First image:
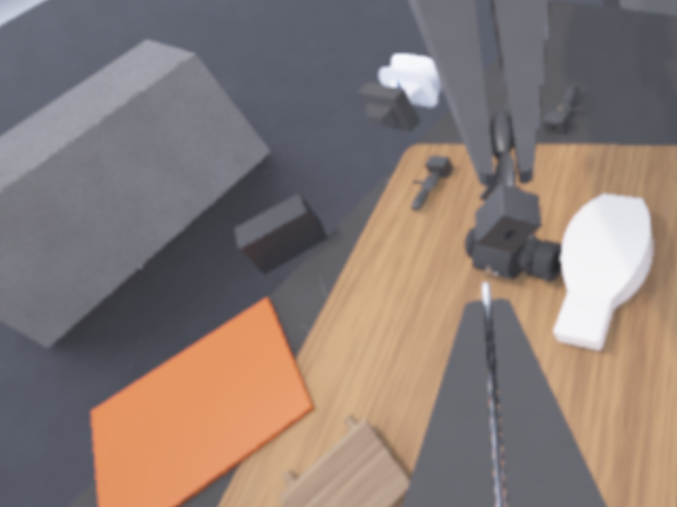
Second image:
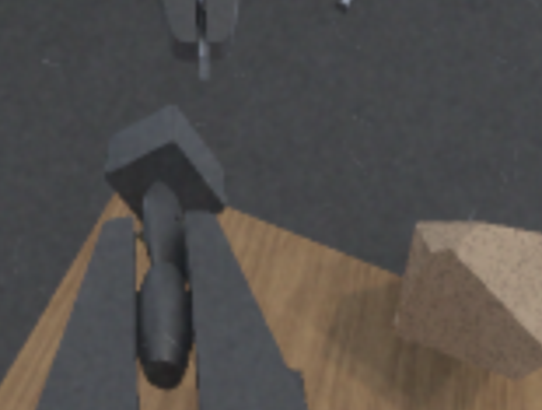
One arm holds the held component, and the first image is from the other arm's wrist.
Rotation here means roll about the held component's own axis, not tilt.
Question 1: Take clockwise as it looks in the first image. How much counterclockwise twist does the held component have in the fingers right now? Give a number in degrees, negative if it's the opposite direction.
-30
